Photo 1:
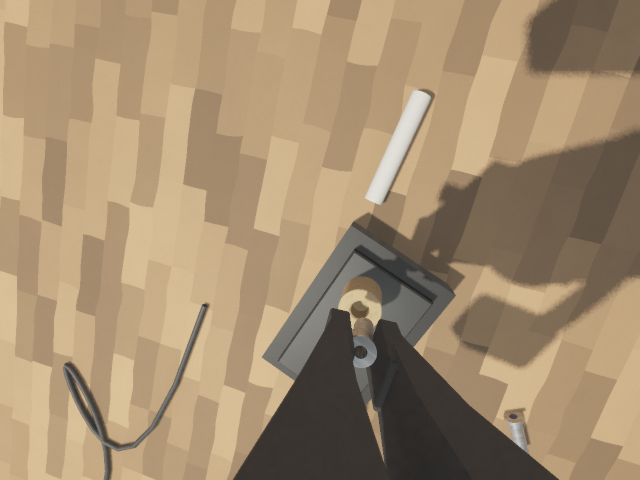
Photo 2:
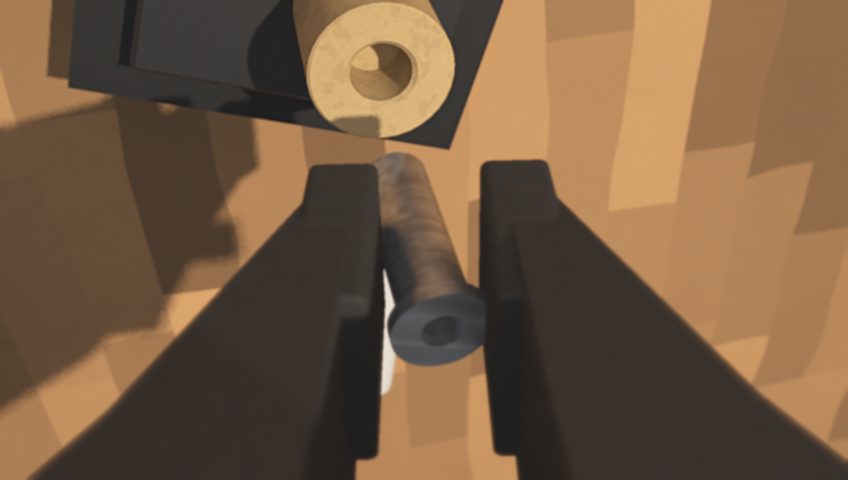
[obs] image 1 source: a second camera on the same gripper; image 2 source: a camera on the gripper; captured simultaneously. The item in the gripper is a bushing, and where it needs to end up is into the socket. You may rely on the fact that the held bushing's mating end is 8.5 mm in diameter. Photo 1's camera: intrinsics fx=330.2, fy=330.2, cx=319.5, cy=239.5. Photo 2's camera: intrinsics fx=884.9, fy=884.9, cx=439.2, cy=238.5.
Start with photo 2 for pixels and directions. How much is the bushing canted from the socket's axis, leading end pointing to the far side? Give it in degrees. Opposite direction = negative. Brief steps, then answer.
Leading end at [393, 178]
20 mm back along its center line: [428, 289]
If it were straight, that would be at [424, 277]
The difference has a component of 12.5 px to the far side
At about 6.65 px/mm, that's 12.5 / 6.65 = 1.9 mm
Its tail end leans asin(1.9 / 20) = 5° that way, so its leading end points to the near side
Answer: -5

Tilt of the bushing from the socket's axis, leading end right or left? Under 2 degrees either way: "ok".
ok

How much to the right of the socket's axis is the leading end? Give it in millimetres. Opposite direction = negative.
-3.0

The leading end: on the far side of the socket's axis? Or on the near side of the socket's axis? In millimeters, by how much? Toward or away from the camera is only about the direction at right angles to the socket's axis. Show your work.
Photo 2: leading end at [393, 178], socket at [382, 74]
Photo 1: leading end at [363, 327], socket at [359, 310]
Let g be the gap along the axis, d the offset away from photo 2's camera, and s the offset to the right in photo 2
s ≈ -3.0 mm
In photo 2 it looks 12.8 mm out along the axis: 0.48 g + 0.88 d + 0.02 s = 12.8
In photo 1 it looks 6.7 mm out along the axis: 0.37 g - 0.92 d + 0.1 s = 6.7
Solving: g = 23.5 mm, d = 1.8 mm
Answer: Far side, 1.8 mm
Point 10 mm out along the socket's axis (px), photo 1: [358, 318]
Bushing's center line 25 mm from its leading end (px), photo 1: [360, 350]
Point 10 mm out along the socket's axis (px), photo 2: [393, 108]
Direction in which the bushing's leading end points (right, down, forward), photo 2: [-0.23, -0.67, 0.71]
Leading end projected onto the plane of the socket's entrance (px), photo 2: [366, 92]
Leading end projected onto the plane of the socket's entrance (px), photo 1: [365, 307]

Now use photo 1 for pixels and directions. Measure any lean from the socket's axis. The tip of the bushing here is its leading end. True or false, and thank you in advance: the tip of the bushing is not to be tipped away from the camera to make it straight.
True

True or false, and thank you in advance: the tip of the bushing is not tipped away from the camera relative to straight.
False

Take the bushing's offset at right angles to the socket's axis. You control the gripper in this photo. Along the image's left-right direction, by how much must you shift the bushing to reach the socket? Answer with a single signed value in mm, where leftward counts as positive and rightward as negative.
+2.8 mm
